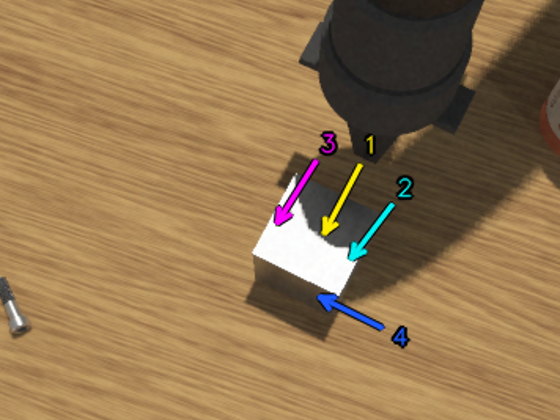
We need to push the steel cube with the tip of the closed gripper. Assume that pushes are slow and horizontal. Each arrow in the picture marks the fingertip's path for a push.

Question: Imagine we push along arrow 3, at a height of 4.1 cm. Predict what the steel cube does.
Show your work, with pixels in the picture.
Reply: The push goes from (315, 161) to (277, 222).
In the picture, it goes mostly down.
The center of mass is at (314, 248). Projected to the push's height, it's at (315, 240).
The push's line passes left of the center of mass.
Pushing down, left of the center of mass, turns it counterclockwise.
Answer: It slides, and turns counterclockwise by about 30° (seen from above).
